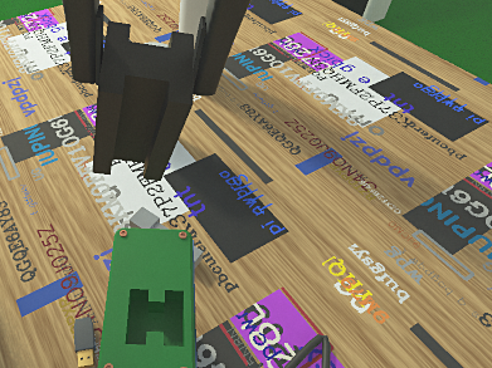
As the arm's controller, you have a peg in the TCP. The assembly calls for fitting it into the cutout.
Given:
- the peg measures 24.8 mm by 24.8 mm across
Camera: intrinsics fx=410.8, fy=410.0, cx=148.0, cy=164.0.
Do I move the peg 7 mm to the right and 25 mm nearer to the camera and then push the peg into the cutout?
No. Tilt the peg's upper end 9° to the left and 16° further from the camera, pivoting on its bottom. Then make that move, and push it straight in.
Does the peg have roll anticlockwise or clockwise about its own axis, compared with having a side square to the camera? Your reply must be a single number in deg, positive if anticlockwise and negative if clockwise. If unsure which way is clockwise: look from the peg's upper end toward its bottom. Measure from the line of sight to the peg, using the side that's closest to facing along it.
6
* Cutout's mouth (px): [155, 316]
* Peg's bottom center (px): [129, 147]
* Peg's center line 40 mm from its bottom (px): [144, 79]
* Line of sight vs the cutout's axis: 23°
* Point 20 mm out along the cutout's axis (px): [155, 298]
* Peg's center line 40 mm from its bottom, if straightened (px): [122, 53]
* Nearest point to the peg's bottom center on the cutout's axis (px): [153, 199]
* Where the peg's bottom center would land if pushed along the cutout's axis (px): [139, 271]
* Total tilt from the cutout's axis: 18°
